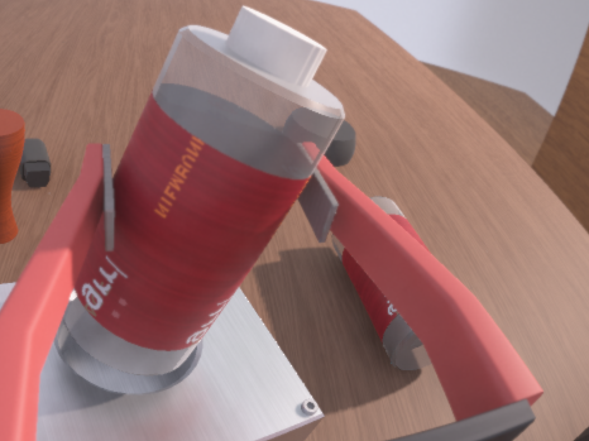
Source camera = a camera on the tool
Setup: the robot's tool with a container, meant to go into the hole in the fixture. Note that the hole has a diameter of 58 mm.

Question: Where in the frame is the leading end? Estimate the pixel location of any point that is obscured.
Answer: (125, 321)
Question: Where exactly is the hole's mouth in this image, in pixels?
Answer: (128, 331)
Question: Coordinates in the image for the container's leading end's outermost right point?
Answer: (184, 344)
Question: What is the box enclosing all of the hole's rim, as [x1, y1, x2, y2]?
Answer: [57, 280, 198, 390]
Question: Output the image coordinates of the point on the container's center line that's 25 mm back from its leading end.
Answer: (152, 275)
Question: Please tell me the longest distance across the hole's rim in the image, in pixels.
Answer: 142
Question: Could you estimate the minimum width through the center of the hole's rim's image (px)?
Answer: 108
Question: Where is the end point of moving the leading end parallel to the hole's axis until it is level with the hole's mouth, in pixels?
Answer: (121, 340)
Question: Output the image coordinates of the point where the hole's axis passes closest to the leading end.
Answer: (133, 312)
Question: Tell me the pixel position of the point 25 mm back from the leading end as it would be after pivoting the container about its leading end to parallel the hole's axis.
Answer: (135, 276)
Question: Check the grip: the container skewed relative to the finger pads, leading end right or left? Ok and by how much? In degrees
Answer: 21° left
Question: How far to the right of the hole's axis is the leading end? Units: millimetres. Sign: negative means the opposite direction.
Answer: -2
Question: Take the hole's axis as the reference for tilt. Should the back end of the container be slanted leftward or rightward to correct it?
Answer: It should be slanted leftward.
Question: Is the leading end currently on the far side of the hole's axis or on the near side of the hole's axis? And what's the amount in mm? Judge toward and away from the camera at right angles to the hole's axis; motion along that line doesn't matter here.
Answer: 6 mm to the near side
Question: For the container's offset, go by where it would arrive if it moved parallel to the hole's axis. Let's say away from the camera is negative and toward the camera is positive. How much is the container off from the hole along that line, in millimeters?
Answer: +6 mm
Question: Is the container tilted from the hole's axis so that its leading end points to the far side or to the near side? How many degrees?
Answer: 7° to the near side
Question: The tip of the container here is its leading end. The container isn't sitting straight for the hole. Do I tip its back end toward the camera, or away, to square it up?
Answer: Toward
